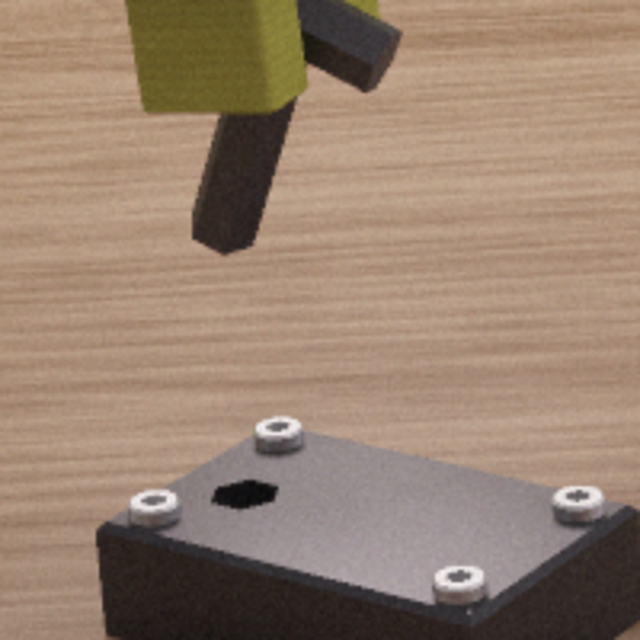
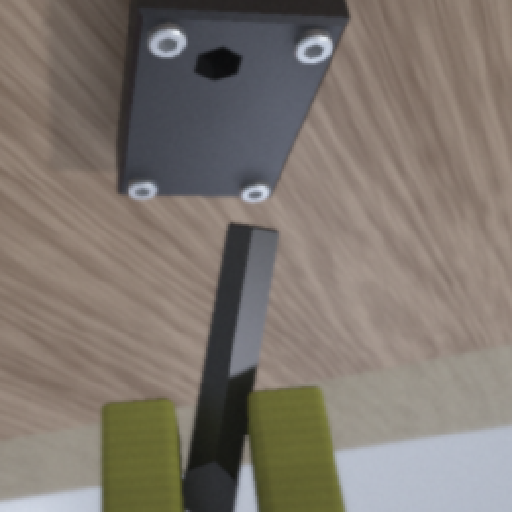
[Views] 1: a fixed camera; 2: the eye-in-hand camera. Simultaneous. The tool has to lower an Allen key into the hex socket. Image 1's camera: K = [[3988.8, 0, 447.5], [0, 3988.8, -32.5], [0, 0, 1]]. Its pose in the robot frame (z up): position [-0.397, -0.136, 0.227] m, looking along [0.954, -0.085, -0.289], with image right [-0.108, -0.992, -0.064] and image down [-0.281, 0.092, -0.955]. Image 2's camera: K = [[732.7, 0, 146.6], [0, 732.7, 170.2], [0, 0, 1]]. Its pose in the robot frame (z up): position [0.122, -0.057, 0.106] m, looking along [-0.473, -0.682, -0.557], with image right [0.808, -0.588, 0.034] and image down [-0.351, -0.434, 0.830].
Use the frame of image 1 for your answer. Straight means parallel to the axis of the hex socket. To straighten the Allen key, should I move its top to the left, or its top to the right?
Top to the left
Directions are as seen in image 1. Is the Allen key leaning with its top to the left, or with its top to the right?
Top to the right
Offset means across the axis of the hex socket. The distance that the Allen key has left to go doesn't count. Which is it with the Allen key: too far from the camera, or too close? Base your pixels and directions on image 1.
Too far from the camera, 2.7 mm.
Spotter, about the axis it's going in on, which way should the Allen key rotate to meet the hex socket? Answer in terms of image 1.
Clockwise
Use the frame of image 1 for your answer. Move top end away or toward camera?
away
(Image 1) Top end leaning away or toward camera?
toward
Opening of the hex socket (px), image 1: [244, 494]
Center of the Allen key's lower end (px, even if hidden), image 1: [221, 232]
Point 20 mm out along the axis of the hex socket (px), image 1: [232, 350]
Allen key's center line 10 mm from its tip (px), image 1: [237, 178]
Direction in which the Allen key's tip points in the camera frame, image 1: [-0.23, 0.73, 0.64]
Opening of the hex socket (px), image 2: [218, 64]
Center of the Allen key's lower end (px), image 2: [253, 226]
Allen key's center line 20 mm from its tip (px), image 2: [231, 356]
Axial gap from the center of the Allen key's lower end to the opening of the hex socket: 34.9 mm
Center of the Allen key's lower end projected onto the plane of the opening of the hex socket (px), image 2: [231, 57]
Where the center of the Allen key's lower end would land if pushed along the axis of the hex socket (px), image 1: [243, 485]
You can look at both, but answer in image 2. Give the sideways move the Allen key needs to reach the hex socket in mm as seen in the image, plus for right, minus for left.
-2.5 mm
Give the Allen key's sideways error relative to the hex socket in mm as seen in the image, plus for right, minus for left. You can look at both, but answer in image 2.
+2.5 mm
